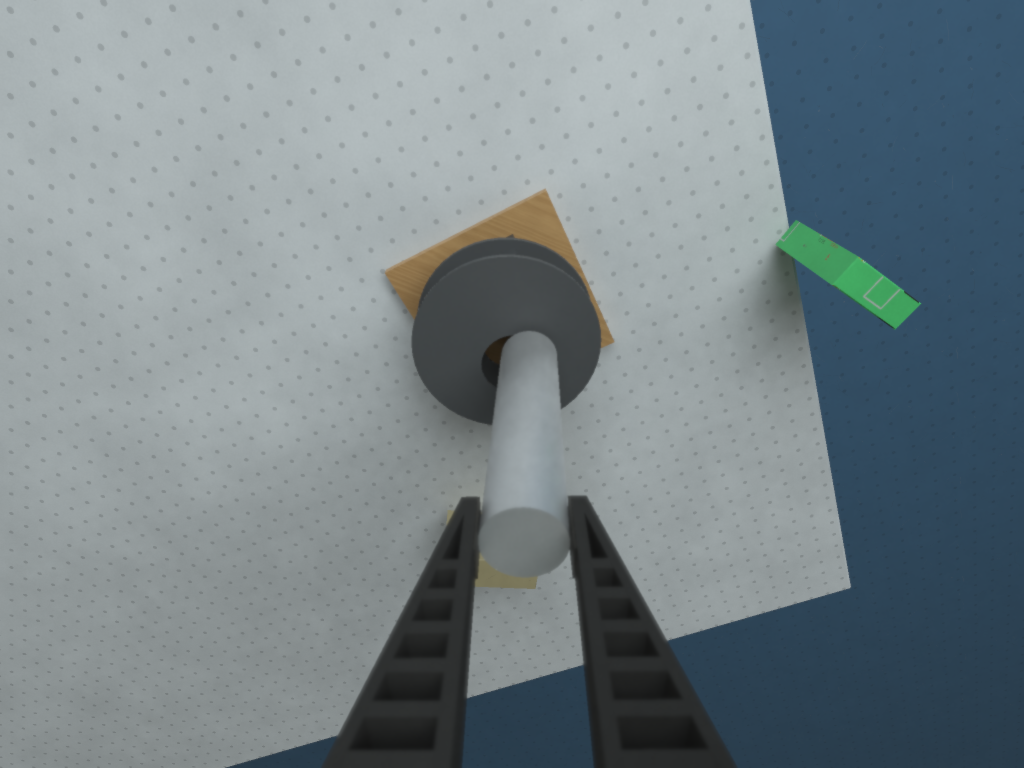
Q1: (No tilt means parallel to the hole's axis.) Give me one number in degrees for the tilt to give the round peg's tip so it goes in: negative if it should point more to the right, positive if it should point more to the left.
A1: +4°
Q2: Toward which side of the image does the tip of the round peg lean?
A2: Right
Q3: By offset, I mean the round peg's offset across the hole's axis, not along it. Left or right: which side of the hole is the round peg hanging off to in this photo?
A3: right
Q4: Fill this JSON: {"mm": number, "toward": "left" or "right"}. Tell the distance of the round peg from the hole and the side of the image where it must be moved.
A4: {"mm": 7.4, "toward": "left"}
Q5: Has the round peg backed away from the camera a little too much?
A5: No
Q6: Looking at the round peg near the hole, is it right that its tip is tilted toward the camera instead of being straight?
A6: No
